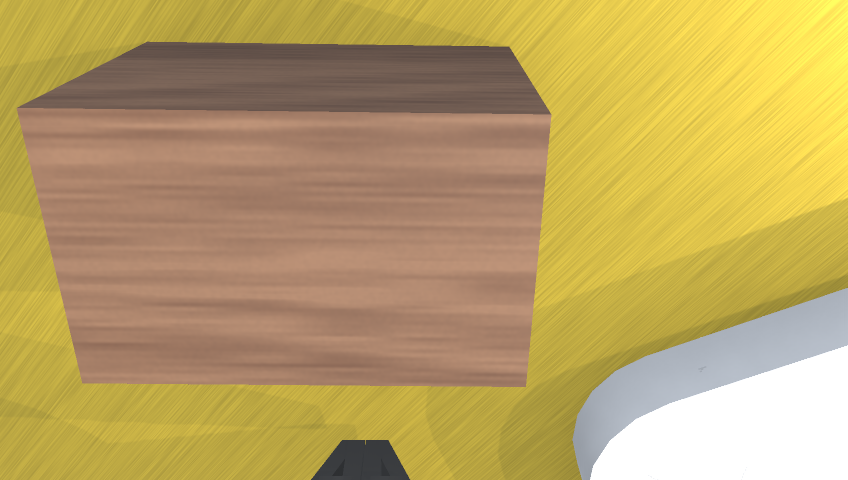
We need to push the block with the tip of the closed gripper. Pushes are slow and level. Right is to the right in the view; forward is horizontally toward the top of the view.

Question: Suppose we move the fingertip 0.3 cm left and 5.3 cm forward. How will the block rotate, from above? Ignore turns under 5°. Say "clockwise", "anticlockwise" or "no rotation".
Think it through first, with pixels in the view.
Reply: The push goes from (365, 449) to (335, 207).
In the view, it goes mostly up.
The center of mass is at (317, 197). Projected to the push's height, it's at (328, 165).
The push's line passes through the center of mass.
Pushing up, through the center of mass, slides it with almost no turn.
Answer: no rotation
